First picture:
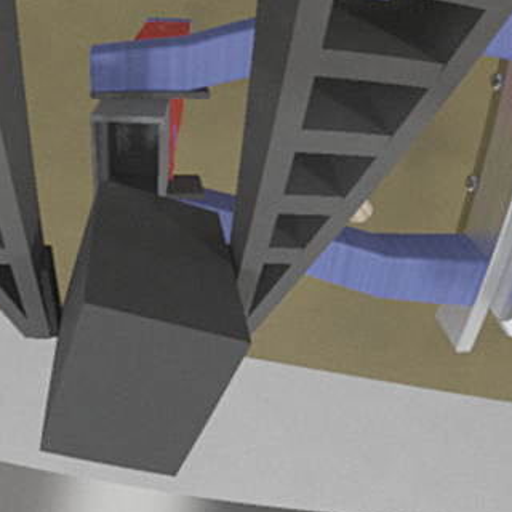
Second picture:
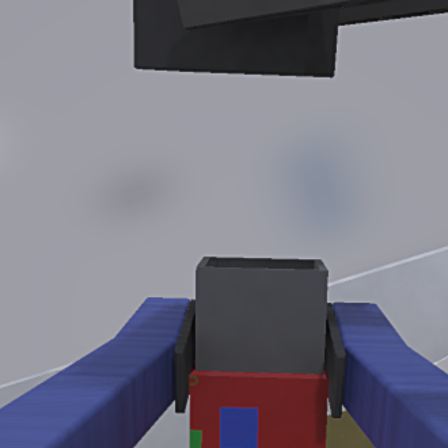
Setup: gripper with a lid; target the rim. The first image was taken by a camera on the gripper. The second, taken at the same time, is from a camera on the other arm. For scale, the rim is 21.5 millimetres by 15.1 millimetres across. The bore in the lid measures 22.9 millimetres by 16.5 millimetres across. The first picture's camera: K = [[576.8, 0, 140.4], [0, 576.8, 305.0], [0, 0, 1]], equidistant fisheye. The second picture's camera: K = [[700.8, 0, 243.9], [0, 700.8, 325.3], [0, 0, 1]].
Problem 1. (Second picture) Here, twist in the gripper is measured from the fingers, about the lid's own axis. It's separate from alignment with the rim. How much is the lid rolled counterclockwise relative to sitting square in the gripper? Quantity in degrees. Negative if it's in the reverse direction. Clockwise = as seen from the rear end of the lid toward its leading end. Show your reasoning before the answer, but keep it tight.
Across its leading end, its midline runs from (162, 70) to (320, 76)
Square in the fingers, that would run from (155, 70) to (322, 77)
So it's rolled about 17° clockwise
=> -17
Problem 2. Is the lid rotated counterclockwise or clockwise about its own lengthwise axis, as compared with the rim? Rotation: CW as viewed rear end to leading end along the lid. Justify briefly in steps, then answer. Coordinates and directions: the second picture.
Across its leading end, its midline runs from (162, 70) to (320, 76)
Matched to the rim, that would run from (155, 70) to (322, 77)
So it's rolled about 17° clockwise
=> clockwise
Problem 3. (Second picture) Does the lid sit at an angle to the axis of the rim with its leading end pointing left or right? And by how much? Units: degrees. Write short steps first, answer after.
Leading end at (238, 73)
10 mm back along its center line: (241, 3)
If it were straight, that would be at (240, 4)
The difference has a component of 1.2 px right
At about 6.57 px/mm, that's 1.2 / 6.57 = 0.2 mm
Its rear end leans asin(0.2 / 10) = 1° that way, so its leading end points left
=> left, 1°
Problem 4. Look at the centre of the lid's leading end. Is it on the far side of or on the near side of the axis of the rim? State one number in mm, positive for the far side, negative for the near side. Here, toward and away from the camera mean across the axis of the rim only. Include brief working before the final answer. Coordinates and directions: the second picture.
The second picture: leading end at (238, 73), rim at (262, 263)
The first picture: leading end at (135, 261), rim at (127, 164)
Let g be the gap along the axis, d the offset away from the second picture's camera, and s the offset to the right in the second picture
s ≈ -4.6 mm
In the second picture it looks 29.4 mm out along the axis: 0.99 g + 0.12 d = 29.4
In the first picture it looks 6.6 mm across the axis (right is positive): -0.95 d - 0.32 s = 6.6
Solving: g = 30.4 mm, d = -5.4 mm
=> -5.4
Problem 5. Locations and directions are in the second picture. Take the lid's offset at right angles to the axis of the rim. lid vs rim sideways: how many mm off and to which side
4.6 mm, left
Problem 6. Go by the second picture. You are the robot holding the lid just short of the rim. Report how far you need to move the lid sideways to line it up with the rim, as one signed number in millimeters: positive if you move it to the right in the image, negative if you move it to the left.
+4.6 mm
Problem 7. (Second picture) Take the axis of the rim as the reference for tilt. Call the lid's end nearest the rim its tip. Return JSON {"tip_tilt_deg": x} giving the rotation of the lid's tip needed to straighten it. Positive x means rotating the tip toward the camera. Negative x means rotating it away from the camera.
{"tip_tilt_deg": 7}
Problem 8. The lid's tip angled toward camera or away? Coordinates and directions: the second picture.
away
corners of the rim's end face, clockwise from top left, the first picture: (90, 115), (164, 117), (162, 211), (94, 207)
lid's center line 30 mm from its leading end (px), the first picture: (136, 386)
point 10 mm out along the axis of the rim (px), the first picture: (120, 184)
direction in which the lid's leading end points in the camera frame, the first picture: [-0.01, -0.59, 0.81]
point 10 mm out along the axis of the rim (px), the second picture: (263, 204)
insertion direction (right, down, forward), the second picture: [-0.02, 0.98, 0.21]
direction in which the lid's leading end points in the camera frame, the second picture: [-0.04, 0.94, 0.33]
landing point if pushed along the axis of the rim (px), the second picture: (235, 266)
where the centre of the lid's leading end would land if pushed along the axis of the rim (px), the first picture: (153, 184)
